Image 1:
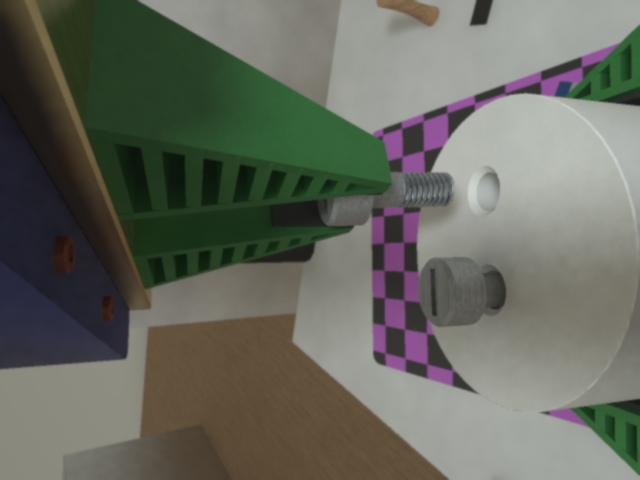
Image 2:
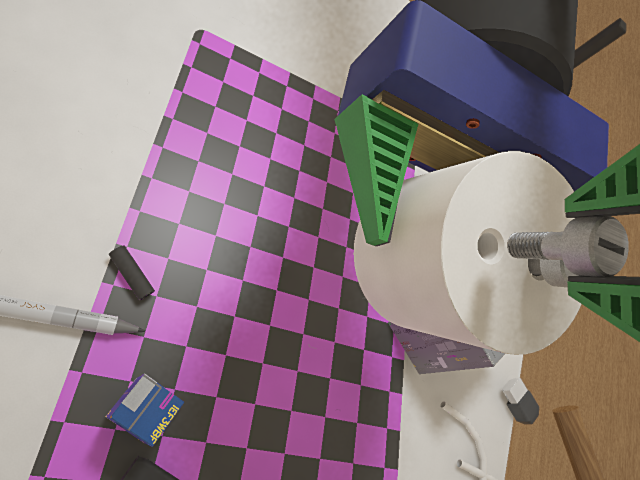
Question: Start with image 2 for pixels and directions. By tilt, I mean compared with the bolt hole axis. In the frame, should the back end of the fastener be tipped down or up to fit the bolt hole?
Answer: up
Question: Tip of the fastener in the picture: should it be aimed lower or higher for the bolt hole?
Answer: lower
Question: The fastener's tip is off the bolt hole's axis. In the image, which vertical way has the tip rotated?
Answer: Up
